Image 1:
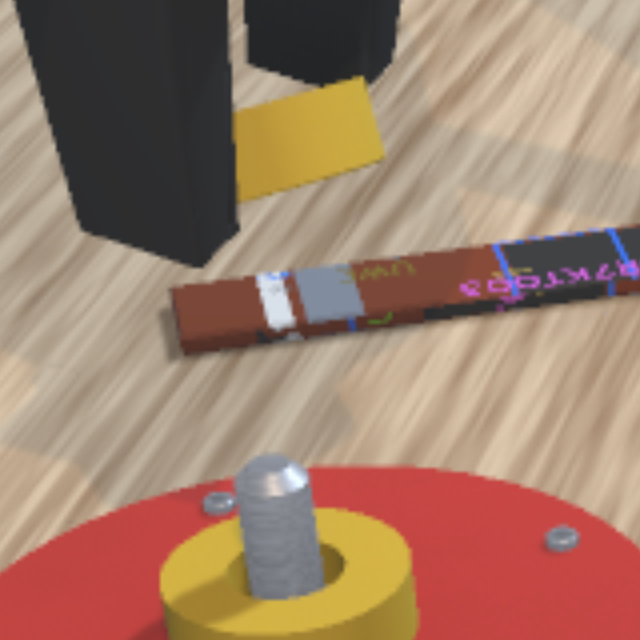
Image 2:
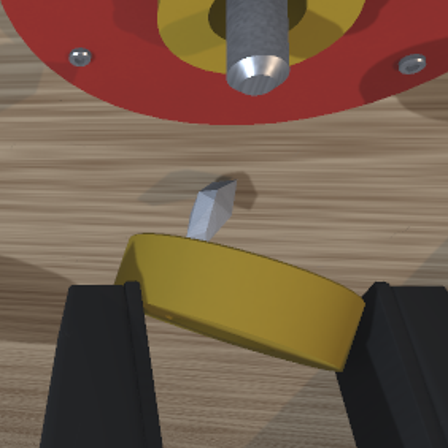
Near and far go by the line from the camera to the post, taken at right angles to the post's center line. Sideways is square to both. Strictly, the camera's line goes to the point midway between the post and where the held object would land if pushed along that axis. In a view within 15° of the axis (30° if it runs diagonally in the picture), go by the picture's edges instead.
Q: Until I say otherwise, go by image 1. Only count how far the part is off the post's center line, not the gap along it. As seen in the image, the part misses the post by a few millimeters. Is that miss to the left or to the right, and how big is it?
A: To the right, 3 mm

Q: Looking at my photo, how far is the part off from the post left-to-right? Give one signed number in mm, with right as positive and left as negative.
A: +3 mm

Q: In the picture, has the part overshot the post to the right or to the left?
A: It has overshot to the right.

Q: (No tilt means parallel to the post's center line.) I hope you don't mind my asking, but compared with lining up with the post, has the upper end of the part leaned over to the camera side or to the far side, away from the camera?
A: Far side

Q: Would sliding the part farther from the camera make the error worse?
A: Yes

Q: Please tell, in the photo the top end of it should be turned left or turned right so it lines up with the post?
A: right
